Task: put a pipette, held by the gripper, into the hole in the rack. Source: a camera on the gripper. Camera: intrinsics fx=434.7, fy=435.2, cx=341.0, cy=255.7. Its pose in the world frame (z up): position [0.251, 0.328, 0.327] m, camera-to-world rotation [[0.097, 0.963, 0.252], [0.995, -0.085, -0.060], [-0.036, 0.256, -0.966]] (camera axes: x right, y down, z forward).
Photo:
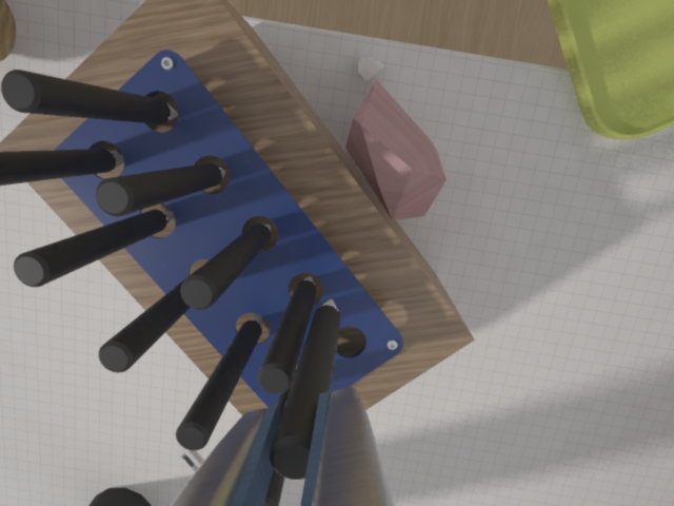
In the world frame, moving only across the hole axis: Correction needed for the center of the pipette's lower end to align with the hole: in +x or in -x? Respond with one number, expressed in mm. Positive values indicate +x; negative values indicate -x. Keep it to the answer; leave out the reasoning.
+27.4
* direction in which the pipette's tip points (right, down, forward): [0.05, -0.22, 0.97]
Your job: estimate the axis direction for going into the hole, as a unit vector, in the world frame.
[0.00, 0.00, -1.00]
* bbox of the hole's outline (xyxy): [331, 326, 366, 358]
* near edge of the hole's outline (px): (350, 326)
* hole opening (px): (349, 342)
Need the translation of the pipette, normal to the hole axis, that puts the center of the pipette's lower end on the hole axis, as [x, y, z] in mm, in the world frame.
[27.4, 4.2, 0.0]
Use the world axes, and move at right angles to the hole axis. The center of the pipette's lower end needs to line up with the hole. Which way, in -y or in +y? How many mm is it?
+y, 4.2 mm
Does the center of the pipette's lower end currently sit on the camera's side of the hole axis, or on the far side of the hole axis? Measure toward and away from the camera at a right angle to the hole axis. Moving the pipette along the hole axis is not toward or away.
camera's side
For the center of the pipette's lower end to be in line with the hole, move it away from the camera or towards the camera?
away
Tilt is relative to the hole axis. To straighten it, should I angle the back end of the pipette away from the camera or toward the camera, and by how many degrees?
Away from the camera, 2 degrees
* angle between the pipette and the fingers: 0 deg
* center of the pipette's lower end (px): (330, 301)
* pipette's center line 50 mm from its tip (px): (317, 360)
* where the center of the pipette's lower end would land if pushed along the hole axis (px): (333, 285)
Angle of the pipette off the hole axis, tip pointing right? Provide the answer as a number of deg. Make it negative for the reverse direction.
+1
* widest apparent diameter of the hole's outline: 35 px
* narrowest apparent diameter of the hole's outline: 32 px
